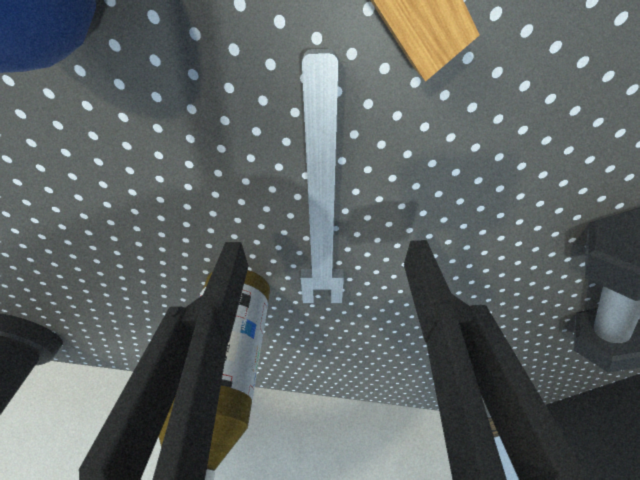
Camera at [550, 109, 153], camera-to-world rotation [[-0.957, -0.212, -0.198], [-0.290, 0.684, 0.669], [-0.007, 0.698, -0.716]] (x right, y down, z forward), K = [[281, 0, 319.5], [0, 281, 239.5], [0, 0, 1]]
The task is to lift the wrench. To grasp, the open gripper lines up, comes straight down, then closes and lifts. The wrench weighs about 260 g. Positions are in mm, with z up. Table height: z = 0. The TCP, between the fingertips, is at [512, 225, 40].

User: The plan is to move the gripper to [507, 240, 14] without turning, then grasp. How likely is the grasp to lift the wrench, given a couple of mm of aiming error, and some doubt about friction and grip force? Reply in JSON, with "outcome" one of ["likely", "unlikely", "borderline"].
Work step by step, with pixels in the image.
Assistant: Open fingertips: [258, 242] and [395, 241]
Their height above the table: 14 mm
Way in: clear.
Between the pads: nothing. They close 5 mm short of it.
Answer: {"outcome": "unlikely"}
